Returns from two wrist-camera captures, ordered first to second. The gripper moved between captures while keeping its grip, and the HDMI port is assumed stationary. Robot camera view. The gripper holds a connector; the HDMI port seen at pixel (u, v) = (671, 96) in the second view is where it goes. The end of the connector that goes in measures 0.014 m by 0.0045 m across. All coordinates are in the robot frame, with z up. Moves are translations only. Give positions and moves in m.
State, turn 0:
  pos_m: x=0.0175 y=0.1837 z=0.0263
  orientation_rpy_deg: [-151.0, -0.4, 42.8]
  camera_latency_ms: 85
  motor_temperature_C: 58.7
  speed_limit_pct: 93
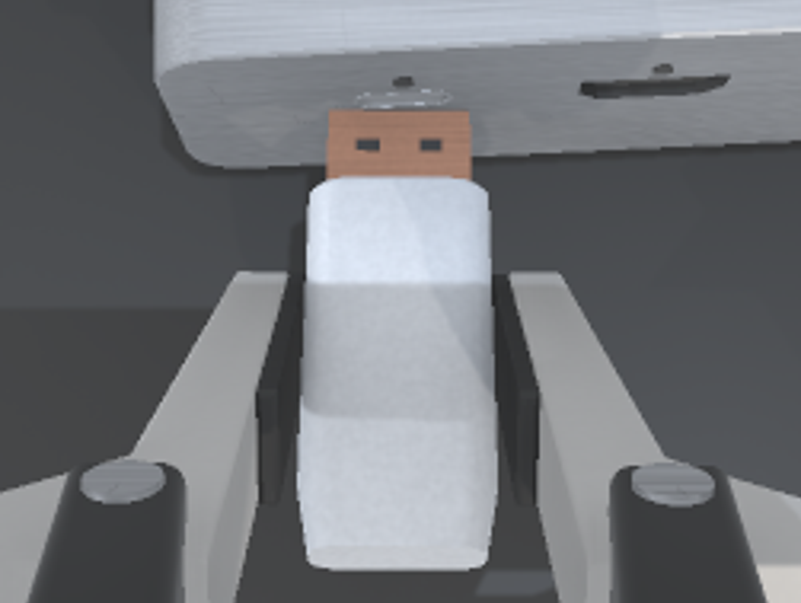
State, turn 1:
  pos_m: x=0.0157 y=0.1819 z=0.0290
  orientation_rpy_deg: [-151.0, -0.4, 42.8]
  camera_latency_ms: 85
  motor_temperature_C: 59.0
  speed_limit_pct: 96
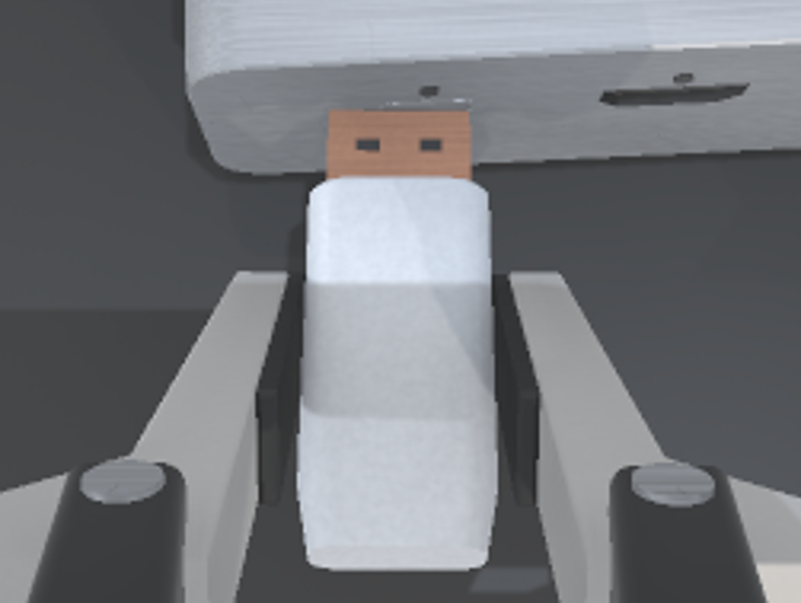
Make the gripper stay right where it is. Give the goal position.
x=0.0157 y=0.1819 z=0.0290

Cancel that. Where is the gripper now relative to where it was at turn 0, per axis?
x=-0.0018 y=-0.0018 z=0.0027
